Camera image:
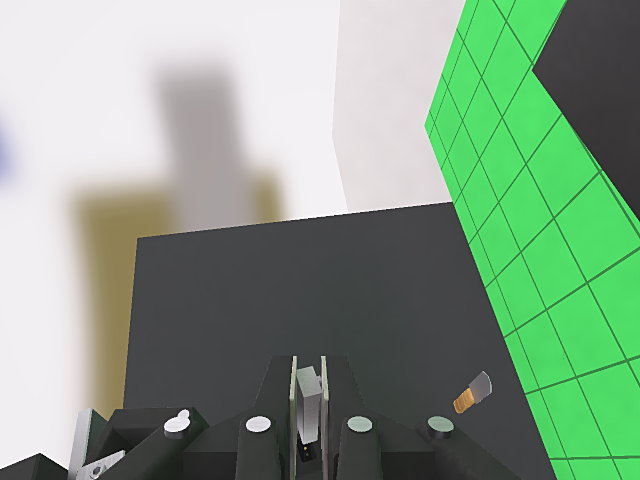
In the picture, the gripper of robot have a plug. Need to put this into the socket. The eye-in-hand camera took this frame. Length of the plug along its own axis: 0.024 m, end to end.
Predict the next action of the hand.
It's lined up and straight, so push it straight in.

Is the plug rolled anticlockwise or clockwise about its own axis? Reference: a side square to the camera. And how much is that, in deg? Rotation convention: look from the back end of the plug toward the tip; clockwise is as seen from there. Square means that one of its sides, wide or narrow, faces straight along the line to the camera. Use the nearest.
Anticlockwise, 19°

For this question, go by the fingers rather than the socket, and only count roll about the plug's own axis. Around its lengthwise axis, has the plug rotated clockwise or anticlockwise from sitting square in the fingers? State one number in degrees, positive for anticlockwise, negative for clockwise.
17

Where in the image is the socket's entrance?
[306, 448]

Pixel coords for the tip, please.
[306, 431]

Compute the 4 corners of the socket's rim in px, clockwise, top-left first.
[295, 439], [310, 435], [317, 458], [302, 463]

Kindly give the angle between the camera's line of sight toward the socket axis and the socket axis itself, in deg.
27°

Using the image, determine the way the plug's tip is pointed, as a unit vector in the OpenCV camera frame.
[-0.02, 0.81, 0.59]

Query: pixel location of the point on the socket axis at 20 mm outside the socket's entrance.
[307, 412]

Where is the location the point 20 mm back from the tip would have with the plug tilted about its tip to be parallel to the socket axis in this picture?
[307, 391]

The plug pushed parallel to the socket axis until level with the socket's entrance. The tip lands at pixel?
[306, 448]
